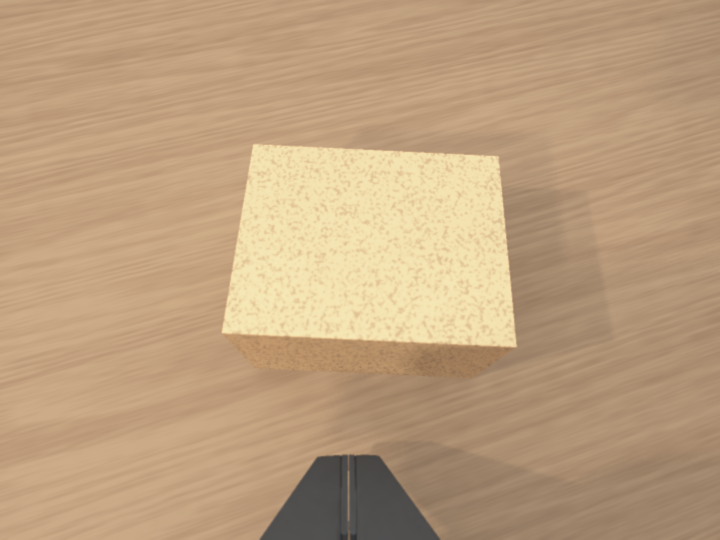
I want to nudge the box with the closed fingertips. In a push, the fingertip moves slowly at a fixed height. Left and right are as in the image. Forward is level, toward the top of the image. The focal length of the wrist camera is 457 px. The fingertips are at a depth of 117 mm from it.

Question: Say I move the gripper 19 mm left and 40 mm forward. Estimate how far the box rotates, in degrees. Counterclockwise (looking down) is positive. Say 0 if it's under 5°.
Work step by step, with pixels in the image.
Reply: The push goes from [348, 460] to [282, 309].
In the image, it goes mostly up.
The center of mass is at [369, 268]. Projected to the push's height, it's at [368, 277].
The push's line passes left of the center of mass.
Pushing up, left of the center of mass, turns it clockwise.
Answer: -21
